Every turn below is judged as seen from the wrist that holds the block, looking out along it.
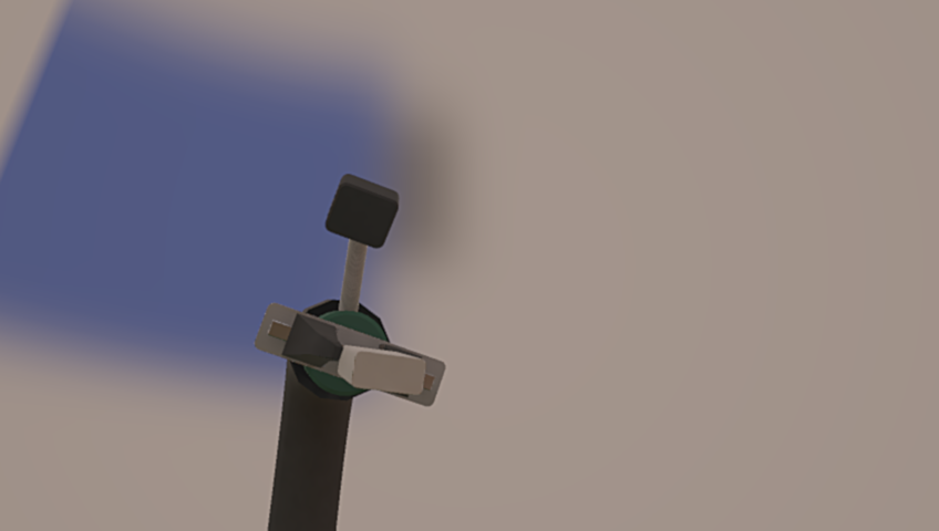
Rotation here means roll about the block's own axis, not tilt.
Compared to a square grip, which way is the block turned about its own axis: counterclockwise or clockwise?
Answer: Clockwise

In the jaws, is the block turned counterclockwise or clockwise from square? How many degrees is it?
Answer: Clockwise, 11°
